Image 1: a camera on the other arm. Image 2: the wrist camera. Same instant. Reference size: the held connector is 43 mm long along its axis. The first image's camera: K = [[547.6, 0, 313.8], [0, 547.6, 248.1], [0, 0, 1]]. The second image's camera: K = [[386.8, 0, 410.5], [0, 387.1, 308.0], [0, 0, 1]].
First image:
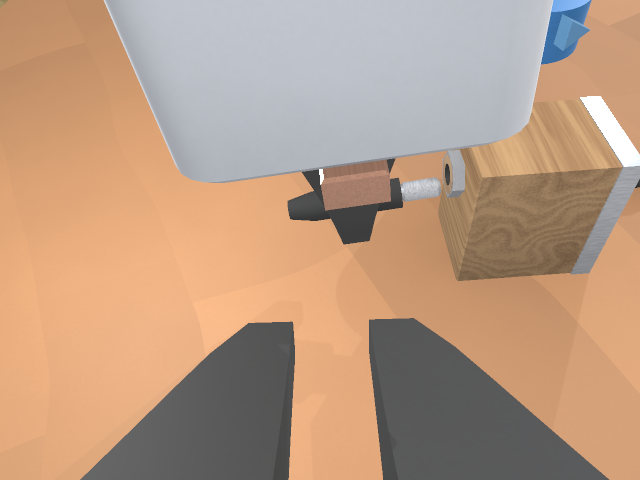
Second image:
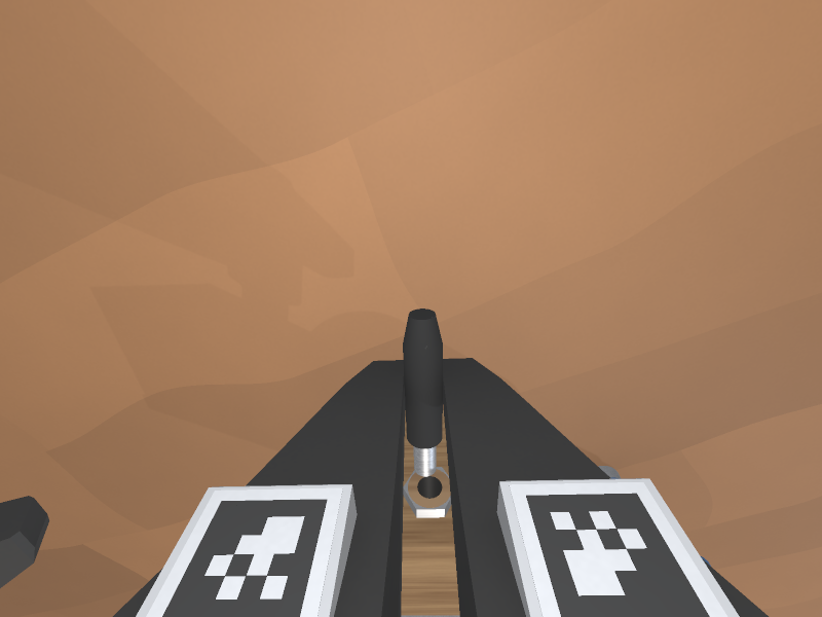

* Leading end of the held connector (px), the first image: x=439, y=186
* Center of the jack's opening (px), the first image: x=447, y=174
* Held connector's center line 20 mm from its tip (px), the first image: x=368, y=197
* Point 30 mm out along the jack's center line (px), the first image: x=339, y=182
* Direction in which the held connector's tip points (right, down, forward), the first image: [0.98, -0.15, -0.10]
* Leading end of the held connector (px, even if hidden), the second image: x=425, y=470
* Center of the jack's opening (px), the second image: x=429, y=487
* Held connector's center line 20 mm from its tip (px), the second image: x=423, y=405
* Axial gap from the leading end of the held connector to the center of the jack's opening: 2 mm
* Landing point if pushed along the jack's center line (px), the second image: x=425, y=475
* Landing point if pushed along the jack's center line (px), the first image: x=446, y=185
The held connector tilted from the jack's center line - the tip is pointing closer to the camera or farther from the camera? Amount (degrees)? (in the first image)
5° closer
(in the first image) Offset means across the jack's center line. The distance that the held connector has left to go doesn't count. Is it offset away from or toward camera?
Away
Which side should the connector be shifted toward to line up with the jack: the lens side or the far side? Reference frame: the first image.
the lens side
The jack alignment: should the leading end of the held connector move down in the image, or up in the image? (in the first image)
Up
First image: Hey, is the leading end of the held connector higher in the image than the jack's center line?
No
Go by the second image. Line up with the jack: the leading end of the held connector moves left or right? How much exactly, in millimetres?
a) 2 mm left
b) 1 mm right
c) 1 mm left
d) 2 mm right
b
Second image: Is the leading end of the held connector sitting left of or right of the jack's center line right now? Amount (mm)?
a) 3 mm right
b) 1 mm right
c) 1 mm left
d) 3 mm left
c
